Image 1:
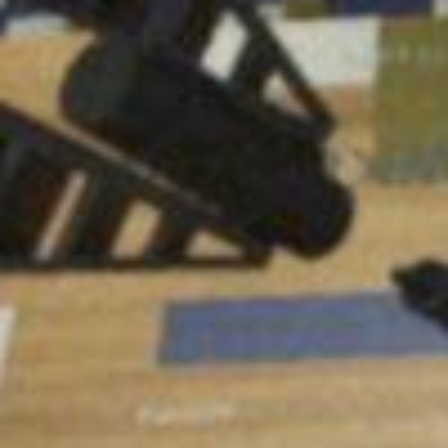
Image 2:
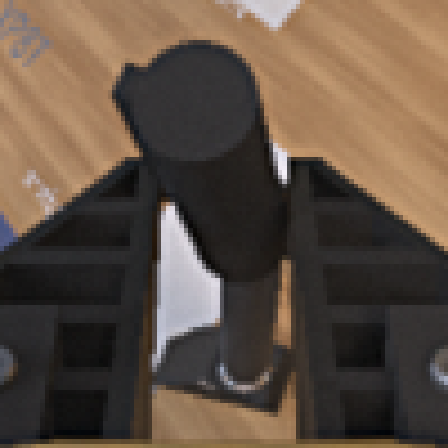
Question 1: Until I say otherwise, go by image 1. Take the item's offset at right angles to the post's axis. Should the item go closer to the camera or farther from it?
Closer
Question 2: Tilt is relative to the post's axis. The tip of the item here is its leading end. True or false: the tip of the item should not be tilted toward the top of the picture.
False
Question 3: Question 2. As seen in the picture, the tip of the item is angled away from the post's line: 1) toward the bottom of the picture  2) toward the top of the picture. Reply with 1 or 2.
1
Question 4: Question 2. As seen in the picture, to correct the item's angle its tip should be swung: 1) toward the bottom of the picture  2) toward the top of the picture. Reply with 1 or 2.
2
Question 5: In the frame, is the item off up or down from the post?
up
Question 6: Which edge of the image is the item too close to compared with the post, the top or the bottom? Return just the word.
top
